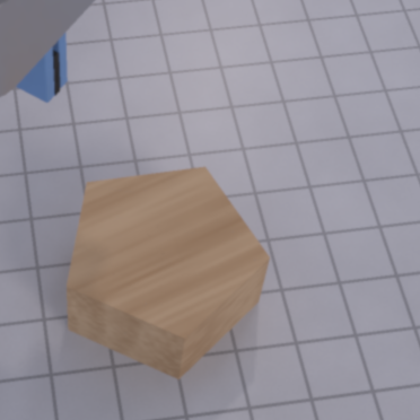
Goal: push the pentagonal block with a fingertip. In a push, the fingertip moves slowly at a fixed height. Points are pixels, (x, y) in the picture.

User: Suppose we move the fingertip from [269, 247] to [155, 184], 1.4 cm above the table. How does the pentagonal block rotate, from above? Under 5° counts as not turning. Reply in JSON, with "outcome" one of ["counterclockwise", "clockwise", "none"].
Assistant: {"outcome": "counterclockwise"}
